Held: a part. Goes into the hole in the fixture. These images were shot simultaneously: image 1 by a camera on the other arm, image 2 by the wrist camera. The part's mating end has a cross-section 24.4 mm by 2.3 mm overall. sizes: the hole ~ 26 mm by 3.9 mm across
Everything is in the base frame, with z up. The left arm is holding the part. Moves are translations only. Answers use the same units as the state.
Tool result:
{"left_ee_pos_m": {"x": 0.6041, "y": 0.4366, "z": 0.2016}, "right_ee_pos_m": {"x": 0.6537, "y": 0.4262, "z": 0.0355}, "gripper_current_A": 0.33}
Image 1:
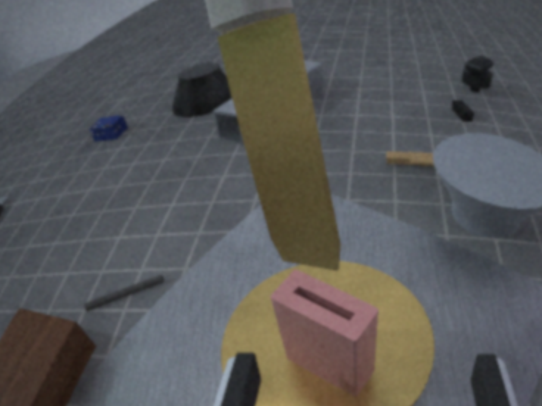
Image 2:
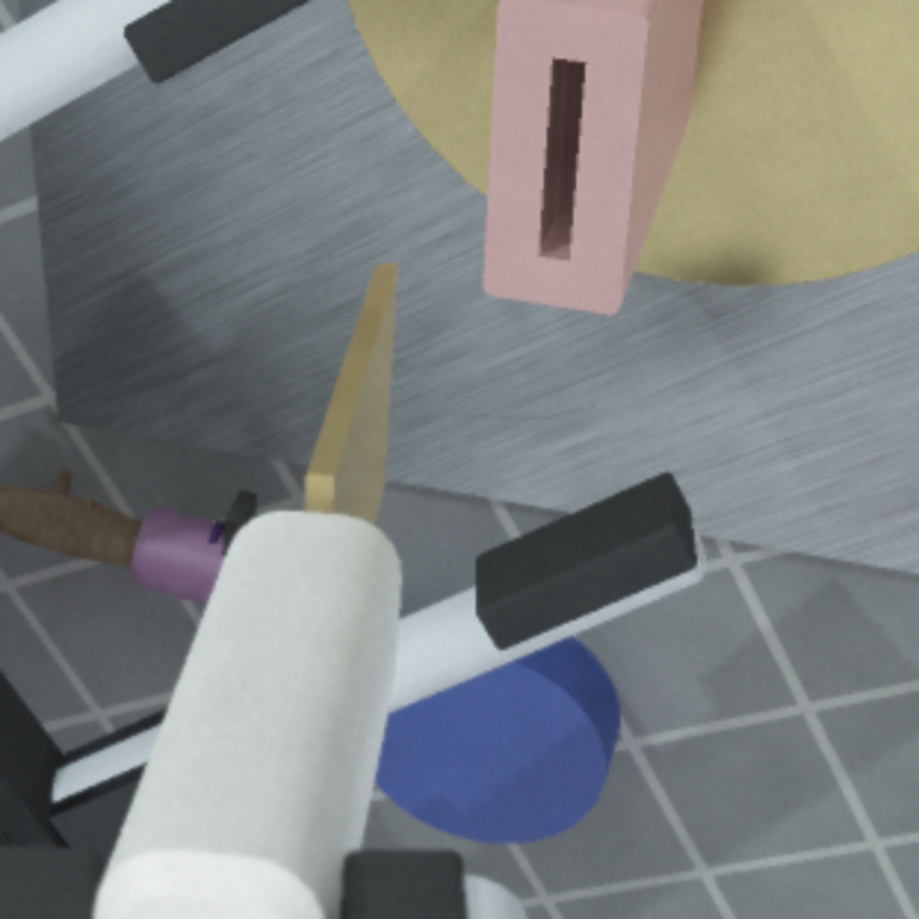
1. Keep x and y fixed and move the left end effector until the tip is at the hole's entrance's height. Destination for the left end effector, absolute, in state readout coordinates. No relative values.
{"x": 0.6041, "y": 0.4366, "z": 0.1671}
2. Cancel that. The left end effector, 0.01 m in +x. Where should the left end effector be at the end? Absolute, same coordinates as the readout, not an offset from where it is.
{"x": 0.6141, "y": 0.4366, "z": 0.2016}
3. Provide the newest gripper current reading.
0.33 A
